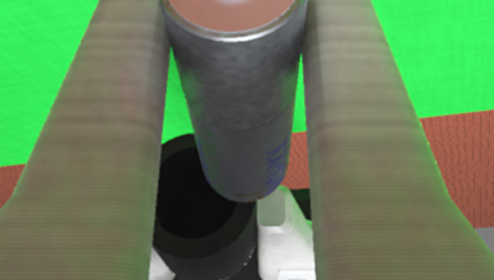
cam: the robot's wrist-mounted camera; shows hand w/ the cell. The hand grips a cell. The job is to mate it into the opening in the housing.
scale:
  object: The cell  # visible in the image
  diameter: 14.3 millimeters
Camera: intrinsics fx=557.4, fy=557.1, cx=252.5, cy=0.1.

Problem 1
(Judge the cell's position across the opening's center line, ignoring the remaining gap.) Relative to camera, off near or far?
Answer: Far
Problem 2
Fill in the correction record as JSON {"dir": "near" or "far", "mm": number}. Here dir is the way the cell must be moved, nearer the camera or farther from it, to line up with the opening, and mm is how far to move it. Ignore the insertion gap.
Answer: {"dir": "near", "mm": 2}
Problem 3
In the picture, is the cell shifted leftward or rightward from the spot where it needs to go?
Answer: It's shifted rightward.
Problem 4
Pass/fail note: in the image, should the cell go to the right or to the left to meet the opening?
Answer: To the left
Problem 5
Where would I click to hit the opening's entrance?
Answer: (194, 190)
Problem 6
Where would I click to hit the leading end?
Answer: (245, 158)
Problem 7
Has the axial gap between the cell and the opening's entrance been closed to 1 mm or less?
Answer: no
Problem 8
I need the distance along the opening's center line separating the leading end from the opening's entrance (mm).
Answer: 3 mm
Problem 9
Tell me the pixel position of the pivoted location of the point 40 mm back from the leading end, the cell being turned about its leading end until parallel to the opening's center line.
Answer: (236, 30)
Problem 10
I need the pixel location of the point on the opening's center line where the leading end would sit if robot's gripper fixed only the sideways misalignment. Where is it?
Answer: (192, 185)
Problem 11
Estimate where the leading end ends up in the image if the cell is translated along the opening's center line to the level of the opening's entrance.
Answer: (245, 164)
